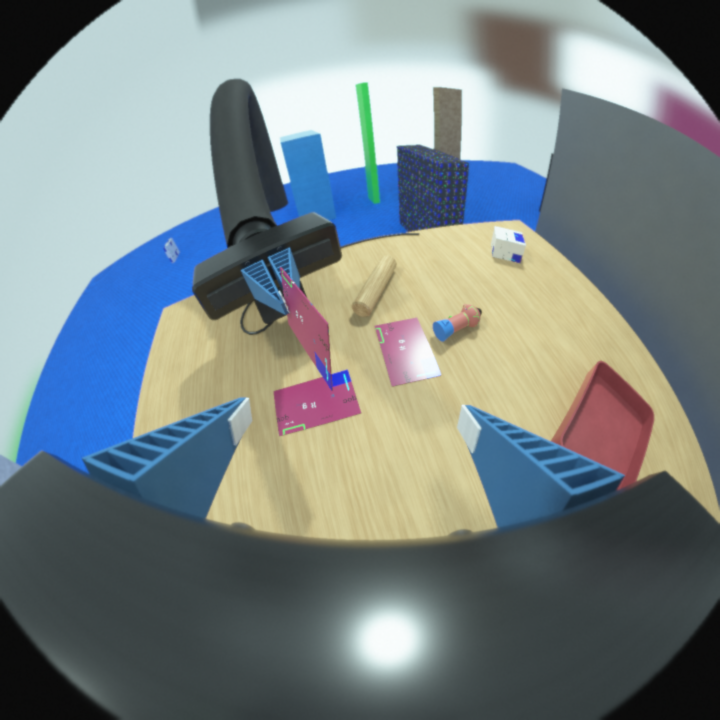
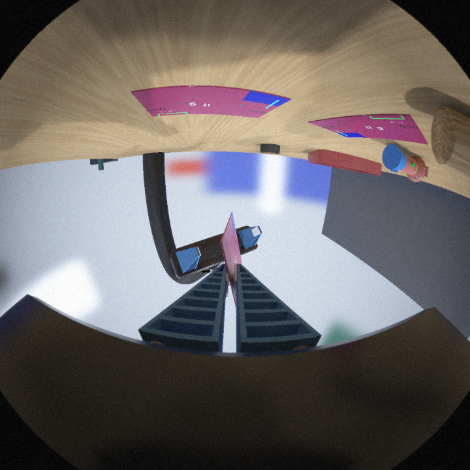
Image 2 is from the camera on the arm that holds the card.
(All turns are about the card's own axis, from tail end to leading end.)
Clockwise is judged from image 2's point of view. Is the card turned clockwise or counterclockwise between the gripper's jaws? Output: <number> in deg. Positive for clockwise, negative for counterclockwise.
-12
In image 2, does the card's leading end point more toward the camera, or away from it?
away
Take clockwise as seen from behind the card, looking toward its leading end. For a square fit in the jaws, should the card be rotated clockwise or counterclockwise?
clockwise
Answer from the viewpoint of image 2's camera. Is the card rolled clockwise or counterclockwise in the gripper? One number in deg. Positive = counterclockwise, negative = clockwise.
12
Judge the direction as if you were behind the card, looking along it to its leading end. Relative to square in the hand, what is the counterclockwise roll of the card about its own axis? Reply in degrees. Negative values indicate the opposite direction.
12
